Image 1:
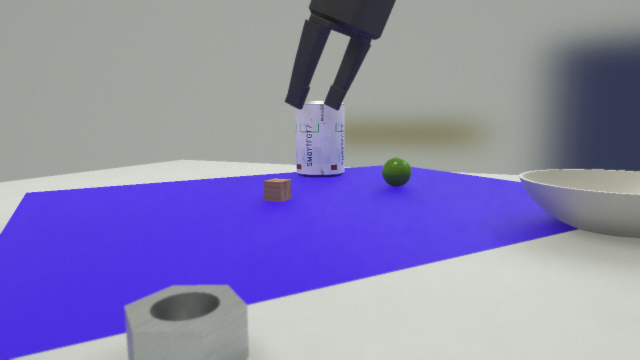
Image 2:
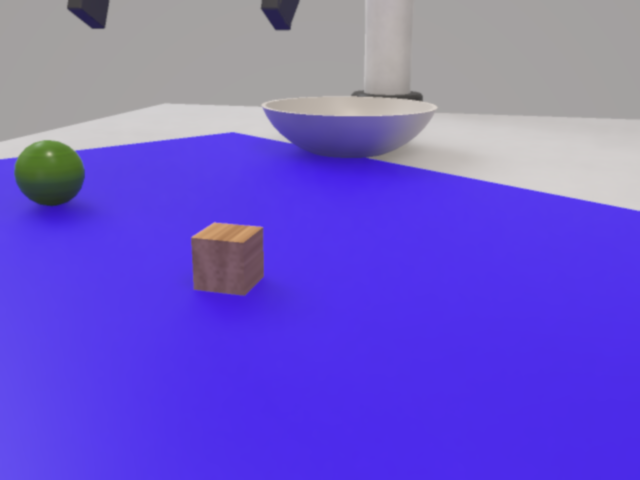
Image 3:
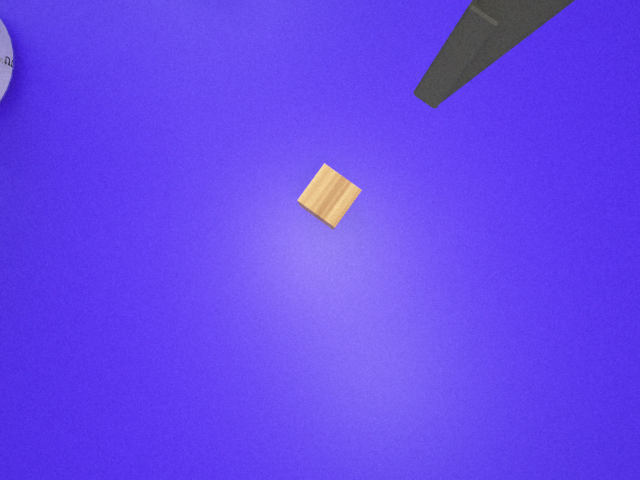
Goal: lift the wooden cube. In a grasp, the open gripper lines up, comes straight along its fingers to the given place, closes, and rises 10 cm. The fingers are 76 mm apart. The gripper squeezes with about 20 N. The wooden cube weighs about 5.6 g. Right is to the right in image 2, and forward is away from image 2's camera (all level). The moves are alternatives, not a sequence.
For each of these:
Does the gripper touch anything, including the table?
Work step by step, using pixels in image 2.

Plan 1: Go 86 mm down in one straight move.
Path of the gripper's tip: [177, 19] to [188, 227]
Height above the table: 99 mm to 12 mm
Nothing is in the way.
Answer: No.

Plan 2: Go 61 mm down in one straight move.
Path of the gripper's tip: [177, 19] to [185, 169]
Height above the table: 99 mm to 38 mm
Nothing is in the way.
Answer: No.
